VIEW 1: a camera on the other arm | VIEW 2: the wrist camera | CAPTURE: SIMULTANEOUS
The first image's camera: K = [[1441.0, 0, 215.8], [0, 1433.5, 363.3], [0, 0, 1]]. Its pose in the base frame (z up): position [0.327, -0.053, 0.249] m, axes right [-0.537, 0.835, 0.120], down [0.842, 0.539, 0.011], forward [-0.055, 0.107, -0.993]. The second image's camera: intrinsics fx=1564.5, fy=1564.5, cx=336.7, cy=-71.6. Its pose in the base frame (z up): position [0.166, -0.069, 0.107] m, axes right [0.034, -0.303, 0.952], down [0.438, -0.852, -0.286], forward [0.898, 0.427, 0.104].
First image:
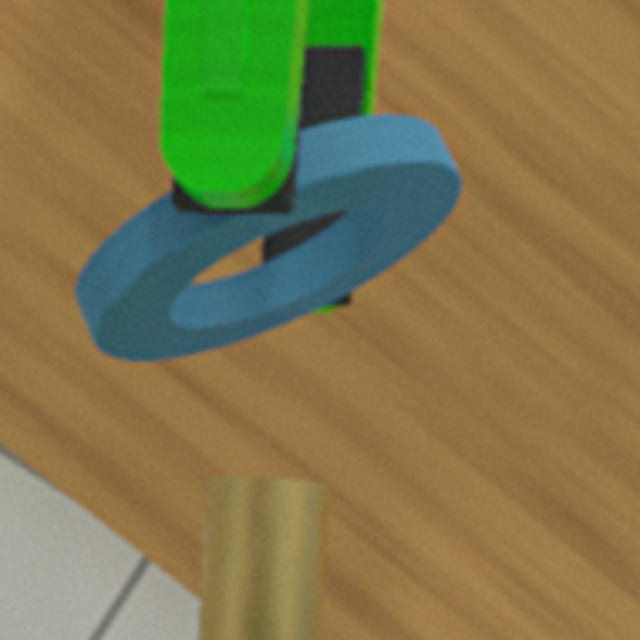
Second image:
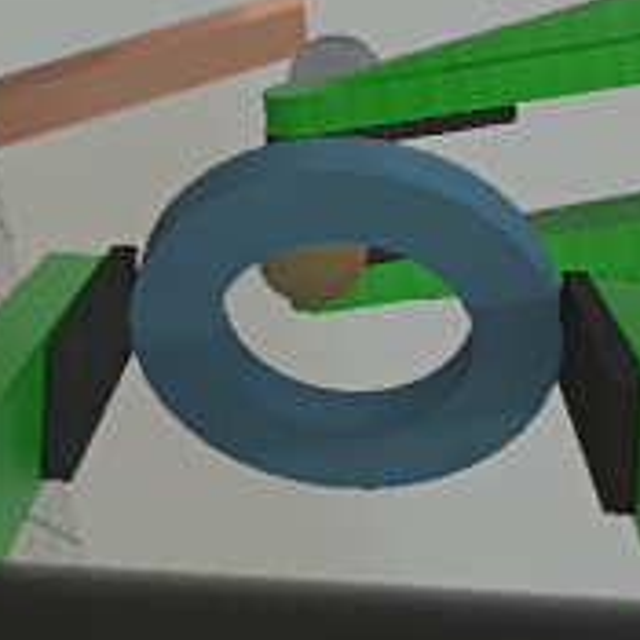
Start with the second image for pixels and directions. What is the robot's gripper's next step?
Tilt the gripped spacer's back end 3° to the right and 27° toward the top of the picture, pivoting on its leading end. Move the gripped spacer 4 mm to the left. Then slide it straight on.
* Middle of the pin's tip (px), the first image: [268, 481]
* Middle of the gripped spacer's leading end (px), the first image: [280, 271]
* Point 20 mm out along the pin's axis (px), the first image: [280, 279]
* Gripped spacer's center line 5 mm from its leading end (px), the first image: [259, 226]
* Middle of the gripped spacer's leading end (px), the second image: [348, 301]
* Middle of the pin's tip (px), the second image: [311, 249]
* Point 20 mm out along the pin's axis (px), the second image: [302, 305]
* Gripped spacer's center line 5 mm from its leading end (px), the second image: [344, 341]
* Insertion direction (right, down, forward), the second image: [0.02, -0.05, 1.00]
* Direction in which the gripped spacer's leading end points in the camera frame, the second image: [0.08, -0.51, 0.86]
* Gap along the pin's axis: 20 mm
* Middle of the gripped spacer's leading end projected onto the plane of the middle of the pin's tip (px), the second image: [350, 245]
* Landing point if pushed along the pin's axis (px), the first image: [268, 479]

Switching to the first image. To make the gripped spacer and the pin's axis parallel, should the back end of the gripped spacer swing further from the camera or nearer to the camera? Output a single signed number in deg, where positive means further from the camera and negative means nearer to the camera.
-7
